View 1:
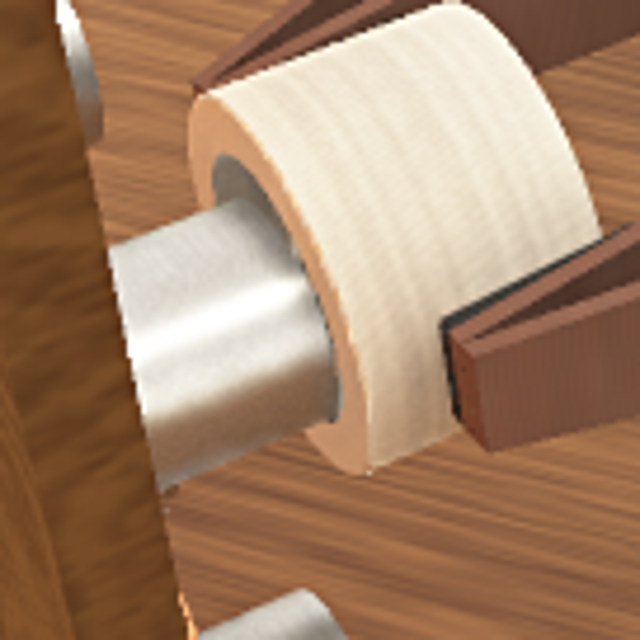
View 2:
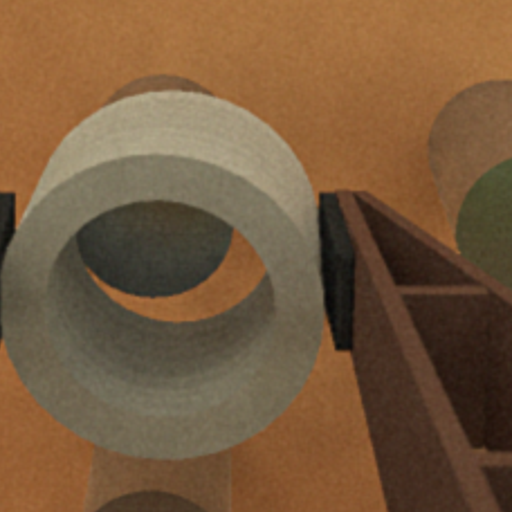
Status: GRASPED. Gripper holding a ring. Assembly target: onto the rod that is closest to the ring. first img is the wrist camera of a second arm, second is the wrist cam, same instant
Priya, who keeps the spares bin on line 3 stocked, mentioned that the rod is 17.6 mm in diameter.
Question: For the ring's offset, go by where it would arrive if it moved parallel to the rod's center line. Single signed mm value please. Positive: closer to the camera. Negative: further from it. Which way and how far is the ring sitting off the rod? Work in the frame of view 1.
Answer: -2.0

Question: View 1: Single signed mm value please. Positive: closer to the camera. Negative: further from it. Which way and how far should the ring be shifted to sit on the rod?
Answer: 2.0

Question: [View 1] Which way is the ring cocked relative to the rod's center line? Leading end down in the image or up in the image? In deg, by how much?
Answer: down, 0.4°

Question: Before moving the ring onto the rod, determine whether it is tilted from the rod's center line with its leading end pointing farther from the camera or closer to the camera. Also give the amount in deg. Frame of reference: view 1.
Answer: farther, 2.4°
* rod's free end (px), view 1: (282, 310)
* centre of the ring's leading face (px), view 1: (276, 289)
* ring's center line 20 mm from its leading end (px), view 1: (510, 193)
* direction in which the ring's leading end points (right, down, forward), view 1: [-0.86, 0.40, -0.32]
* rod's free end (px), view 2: (151, 222)
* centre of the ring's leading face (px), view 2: (175, 227)
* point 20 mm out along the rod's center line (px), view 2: (138, 309)
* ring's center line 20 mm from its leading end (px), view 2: (159, 308)
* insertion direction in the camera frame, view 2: [0.05, -0.24, 0.97]
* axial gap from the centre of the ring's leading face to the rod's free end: 0.8 mm
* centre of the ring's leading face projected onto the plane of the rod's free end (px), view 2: (175, 224)
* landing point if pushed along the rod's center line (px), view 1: (266, 293)

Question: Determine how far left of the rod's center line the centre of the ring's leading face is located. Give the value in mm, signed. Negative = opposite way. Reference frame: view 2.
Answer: -2.6

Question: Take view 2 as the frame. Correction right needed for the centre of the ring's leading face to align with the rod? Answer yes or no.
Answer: no

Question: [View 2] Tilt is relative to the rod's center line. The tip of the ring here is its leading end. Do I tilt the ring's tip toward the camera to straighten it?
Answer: Yes.
